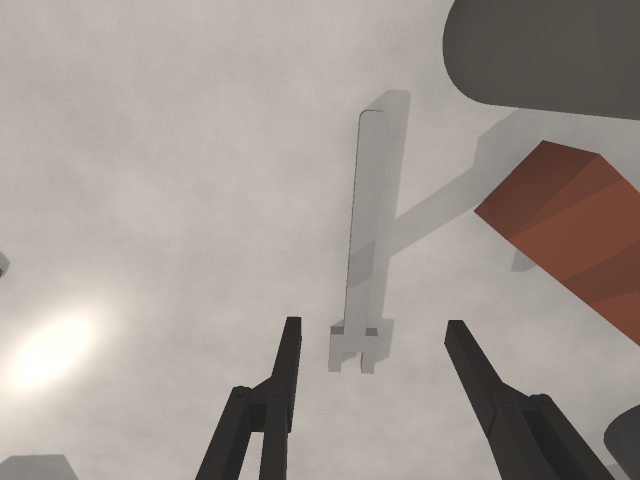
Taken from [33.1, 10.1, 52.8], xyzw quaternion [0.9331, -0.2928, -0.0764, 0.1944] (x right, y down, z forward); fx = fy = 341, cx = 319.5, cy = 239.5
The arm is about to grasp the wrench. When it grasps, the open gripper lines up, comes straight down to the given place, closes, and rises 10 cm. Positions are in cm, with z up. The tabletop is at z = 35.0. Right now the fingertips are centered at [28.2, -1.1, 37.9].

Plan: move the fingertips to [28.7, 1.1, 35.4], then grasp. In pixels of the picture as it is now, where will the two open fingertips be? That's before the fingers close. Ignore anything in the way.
[289, 272] and [423, 274]

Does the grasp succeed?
Yes.

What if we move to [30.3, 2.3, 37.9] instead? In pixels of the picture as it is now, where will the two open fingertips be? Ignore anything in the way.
[296, 263] and [454, 266]

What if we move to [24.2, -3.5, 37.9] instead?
[272, 386] and [404, 389]

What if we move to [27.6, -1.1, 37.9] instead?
[292, 333] and [436, 337]
